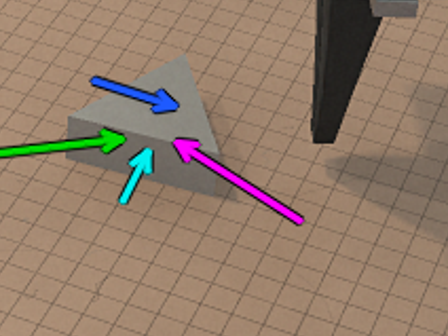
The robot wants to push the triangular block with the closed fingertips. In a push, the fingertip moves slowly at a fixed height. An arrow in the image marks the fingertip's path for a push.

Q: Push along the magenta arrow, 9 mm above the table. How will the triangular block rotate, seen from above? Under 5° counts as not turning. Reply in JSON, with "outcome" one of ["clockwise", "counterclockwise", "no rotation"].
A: {"outcome": "clockwise"}
